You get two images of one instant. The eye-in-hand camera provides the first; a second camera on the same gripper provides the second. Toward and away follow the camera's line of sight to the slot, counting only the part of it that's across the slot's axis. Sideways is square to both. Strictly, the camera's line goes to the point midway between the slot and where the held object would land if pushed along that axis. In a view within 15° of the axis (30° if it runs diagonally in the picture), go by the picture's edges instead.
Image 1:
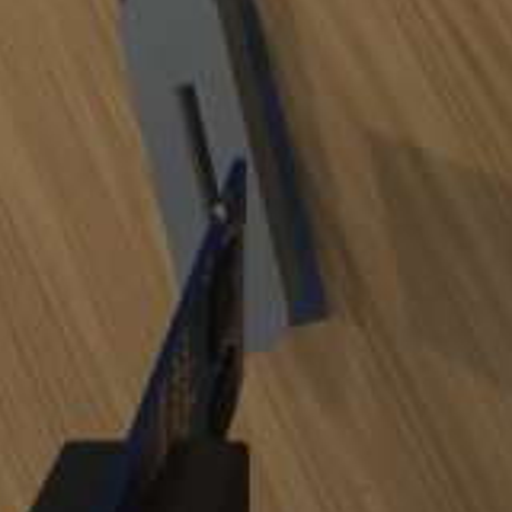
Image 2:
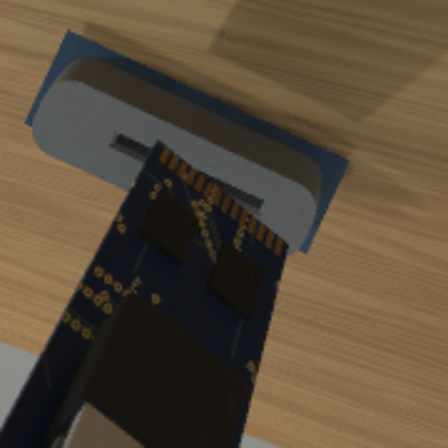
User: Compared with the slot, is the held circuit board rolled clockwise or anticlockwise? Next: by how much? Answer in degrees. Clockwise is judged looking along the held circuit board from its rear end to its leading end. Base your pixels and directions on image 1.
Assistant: Clockwise, 13°
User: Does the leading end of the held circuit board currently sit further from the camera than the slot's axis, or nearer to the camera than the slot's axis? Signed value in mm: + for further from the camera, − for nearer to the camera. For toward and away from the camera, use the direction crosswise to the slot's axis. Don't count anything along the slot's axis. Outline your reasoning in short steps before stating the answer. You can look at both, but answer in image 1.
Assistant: Image 1: leading end at (240, 265), slot at (209, 188)
Image 2: leading end at (221, 194), slot at (188, 174)
Let g be the gap along the axis, d the offset away from image 1's camera, and s the offset to the right in image 1
s ≈ 8.7 mm
In image 1 it looks 6.1 mm out along the axis: 0.62 g + 0.78 d - 0.03 s = 6.1
In image 2 it looks 7.0 mm across the axis (right is positive): 0.79 d + 0.62 s = 7.0
Solving: g = 7.7 mm, d = 2.0 mm
=> 2.0
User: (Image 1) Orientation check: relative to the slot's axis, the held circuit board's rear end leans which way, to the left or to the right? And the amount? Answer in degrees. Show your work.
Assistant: Leading end at (240, 265)
20 mm back along its center line: (199, 390)
If it were straight, that would be at (187, 393)
The difference has a component of 10.0 px to the right
At about 8.16 px/mm, that's 10.0 / 8.16 = 1.2 mm
Its rear end leans asin(1.2 / 20) = 3° that way, so its leading end points to the left
=> Right, 3°
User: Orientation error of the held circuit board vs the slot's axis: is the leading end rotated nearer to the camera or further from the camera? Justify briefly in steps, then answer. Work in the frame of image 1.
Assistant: Leading end at (240, 265)
20 mm back along its center line: (199, 390)
If it were straight, that would be at (187, 393)
The difference has a component of 7.1 px nearer to the camera
At about 8.16 px/mm, that's 7.1 / 8.16 = 0.9 mm
Its rear end leans asin(0.9 / 20) = 3° that way, so its leading end points further from the camera
=> Further
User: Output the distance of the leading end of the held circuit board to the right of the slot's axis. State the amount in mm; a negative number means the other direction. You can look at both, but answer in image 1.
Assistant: 8.7
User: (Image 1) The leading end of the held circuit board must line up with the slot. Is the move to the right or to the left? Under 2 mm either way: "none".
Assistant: Left
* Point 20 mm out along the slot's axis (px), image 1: (155, 297)
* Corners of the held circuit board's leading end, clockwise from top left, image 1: (234, 157), (246, 156), (245, 374), (233, 374)
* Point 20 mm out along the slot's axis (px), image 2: (146, 266)
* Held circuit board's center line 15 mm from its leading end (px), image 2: (195, 261)
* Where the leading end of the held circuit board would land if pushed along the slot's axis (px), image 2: (233, 163)
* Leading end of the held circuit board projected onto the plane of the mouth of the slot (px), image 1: (256, 225)
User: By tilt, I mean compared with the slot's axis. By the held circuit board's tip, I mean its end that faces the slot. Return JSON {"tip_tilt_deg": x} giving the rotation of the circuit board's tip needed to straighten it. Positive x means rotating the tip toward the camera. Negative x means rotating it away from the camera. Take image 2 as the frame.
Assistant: {"tip_tilt_deg": 4}
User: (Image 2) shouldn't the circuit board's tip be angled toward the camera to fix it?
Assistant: yes
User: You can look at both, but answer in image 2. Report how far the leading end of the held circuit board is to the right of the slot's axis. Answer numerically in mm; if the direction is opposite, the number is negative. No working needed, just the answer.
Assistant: 7.1
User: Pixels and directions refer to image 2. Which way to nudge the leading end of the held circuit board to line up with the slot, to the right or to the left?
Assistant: Left
